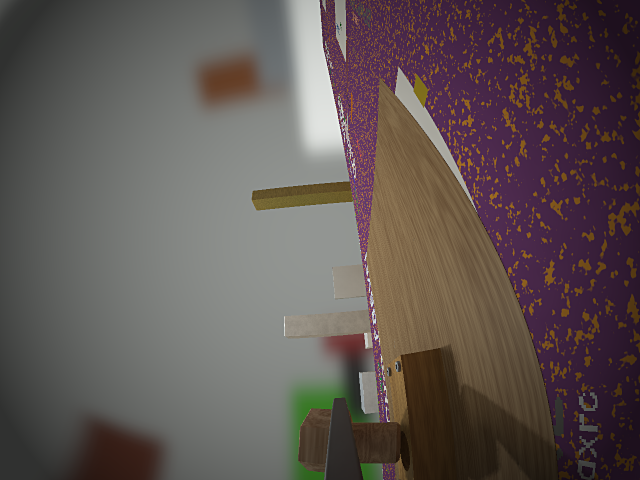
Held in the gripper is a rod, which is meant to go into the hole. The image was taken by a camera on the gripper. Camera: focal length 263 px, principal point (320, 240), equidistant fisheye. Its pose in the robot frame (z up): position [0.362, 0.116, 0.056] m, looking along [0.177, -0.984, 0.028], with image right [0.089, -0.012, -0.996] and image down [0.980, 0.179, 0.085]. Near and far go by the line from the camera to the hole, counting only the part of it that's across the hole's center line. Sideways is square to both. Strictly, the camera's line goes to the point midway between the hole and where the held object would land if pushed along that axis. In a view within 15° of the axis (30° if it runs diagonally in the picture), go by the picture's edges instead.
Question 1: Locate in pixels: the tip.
(400, 442)
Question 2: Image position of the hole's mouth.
(404, 451)
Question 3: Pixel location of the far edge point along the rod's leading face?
(399, 443)
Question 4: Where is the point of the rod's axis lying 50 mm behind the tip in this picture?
(311, 440)
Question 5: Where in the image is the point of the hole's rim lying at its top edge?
(401, 431)
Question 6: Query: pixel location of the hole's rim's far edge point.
(399, 451)
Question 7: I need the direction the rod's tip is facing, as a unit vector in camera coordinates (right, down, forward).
[0.96, -0.11, -0.25]
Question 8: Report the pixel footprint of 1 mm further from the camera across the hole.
0.4
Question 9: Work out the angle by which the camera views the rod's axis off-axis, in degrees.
88.9 deg
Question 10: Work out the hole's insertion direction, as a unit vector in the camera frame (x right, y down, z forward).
[1.00, -0.09, -0.03]
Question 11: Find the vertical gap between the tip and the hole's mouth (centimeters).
0.24 cm
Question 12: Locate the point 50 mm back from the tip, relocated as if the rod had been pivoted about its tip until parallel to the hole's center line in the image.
(307, 451)
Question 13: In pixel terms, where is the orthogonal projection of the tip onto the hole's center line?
(399, 451)
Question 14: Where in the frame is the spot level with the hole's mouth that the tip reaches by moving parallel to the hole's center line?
(404, 441)
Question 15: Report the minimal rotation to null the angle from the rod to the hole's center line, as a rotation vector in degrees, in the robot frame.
[-12, -4, 0]
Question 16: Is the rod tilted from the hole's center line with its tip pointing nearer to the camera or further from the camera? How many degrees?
nearer, 9.8 deg
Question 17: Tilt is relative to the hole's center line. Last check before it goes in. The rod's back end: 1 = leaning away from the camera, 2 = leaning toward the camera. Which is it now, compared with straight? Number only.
1
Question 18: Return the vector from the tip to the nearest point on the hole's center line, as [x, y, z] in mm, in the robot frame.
[6.4, 2.7, 0.0]
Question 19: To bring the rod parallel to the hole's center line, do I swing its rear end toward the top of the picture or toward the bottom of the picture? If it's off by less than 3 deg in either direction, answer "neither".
down
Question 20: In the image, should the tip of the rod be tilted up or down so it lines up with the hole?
up
